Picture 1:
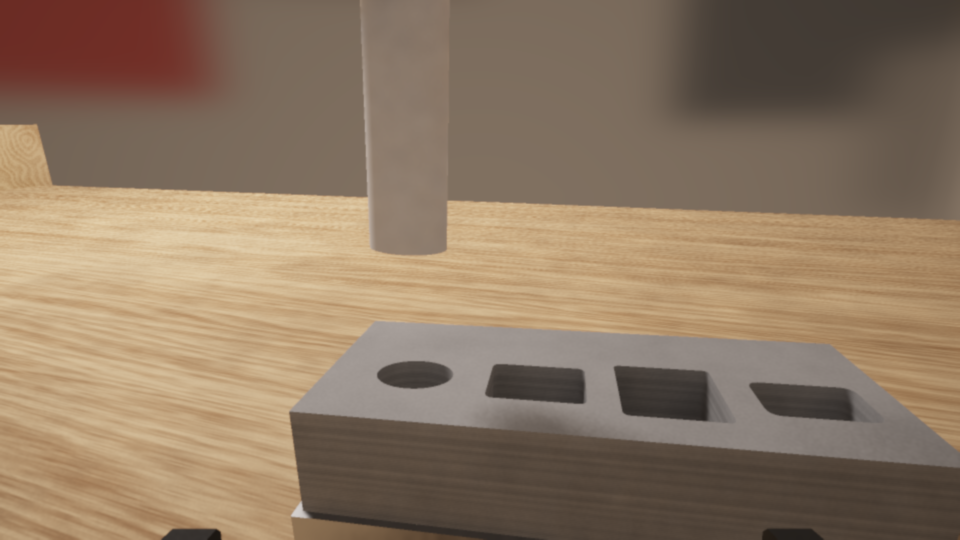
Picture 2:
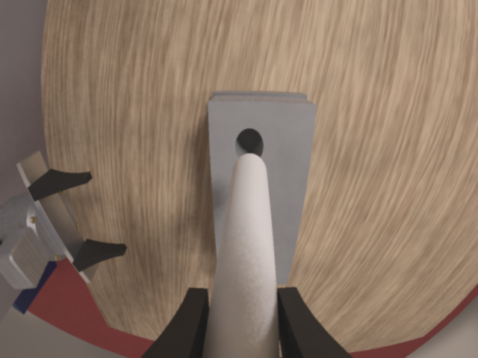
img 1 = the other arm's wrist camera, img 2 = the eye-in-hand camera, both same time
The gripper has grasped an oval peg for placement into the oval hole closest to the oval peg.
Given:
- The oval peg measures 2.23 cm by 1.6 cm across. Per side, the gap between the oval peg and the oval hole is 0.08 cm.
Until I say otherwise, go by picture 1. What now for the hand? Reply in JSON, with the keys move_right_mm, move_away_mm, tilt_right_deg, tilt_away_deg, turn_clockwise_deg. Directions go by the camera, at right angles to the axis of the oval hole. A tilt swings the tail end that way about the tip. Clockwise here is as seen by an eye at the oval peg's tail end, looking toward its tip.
{"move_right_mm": -0.2, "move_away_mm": 0.1, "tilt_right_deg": -2, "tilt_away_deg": 2, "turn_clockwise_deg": 0}
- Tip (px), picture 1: (408, 247)
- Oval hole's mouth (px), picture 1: (415, 374)
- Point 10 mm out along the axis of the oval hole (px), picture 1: (413, 344)
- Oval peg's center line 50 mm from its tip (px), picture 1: (405, 57)
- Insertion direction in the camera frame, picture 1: [0.01, 0.96, 0.28]
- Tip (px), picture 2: (249, 175)
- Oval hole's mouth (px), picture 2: (249, 146)
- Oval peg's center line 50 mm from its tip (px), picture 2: (246, 259)
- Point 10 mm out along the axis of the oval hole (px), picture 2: (249, 152)
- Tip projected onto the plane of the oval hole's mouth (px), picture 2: (249, 147)
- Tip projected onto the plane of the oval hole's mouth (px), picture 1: (415, 374)
